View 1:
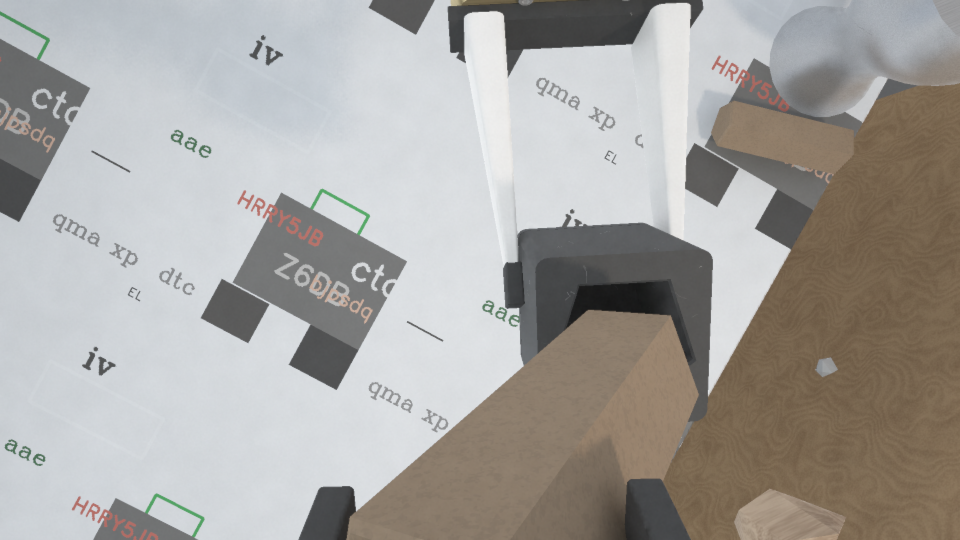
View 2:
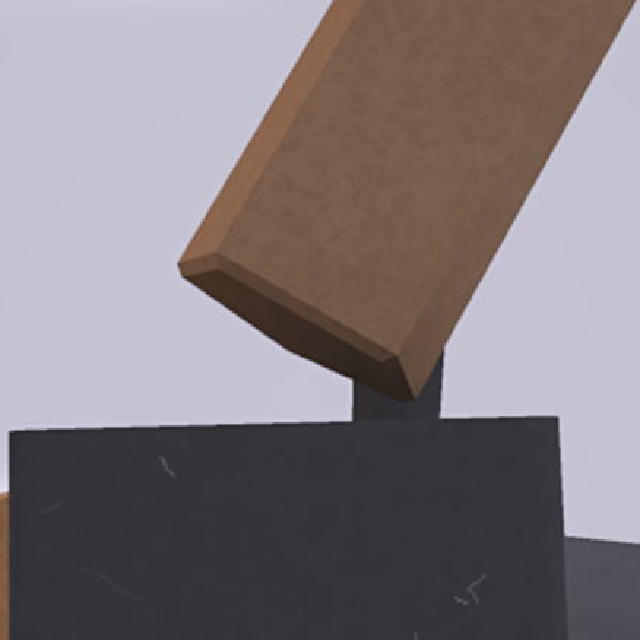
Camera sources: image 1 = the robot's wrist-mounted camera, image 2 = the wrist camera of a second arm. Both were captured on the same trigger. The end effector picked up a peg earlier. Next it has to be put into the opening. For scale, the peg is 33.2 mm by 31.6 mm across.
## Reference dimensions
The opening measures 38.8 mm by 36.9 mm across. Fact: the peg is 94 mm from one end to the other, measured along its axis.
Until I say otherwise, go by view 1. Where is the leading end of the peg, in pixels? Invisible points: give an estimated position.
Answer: [630, 364]
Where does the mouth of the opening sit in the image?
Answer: [624, 342]
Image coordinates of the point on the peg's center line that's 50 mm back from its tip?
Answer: [558, 463]
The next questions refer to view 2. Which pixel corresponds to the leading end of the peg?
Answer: [293, 334]
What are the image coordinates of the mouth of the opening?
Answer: [284, 432]
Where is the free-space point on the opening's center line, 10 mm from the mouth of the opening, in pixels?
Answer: [281, 343]
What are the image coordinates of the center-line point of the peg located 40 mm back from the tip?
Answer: [459, 44]
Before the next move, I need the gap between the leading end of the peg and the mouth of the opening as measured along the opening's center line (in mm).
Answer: 11 mm
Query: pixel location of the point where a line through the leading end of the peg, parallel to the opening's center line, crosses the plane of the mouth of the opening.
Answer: [296, 432]
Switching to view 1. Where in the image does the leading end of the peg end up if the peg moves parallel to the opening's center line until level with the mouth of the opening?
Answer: [619, 348]
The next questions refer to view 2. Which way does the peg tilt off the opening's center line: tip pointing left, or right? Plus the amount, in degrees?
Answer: left, 31°
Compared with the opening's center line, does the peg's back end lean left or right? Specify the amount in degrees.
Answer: right, 31°
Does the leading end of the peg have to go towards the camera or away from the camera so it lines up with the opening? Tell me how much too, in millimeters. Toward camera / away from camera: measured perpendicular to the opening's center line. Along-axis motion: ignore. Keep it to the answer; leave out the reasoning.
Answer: towards, 2 mm
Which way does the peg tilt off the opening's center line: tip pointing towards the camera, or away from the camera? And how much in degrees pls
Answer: towards, 1°
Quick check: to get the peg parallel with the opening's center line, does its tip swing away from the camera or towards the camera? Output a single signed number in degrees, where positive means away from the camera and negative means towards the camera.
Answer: 1
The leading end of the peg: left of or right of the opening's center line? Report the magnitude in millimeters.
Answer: right, 1 mm
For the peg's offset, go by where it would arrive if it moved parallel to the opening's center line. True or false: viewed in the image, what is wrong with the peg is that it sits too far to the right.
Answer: True
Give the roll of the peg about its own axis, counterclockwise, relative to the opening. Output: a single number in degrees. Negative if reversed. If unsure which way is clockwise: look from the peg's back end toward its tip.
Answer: 2
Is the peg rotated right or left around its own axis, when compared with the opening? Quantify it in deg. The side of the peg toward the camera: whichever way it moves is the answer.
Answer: right, 2°
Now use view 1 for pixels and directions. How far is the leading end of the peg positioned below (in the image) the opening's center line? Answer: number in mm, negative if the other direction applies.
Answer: 2
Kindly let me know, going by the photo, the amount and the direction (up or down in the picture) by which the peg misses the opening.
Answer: Down, 2 mm
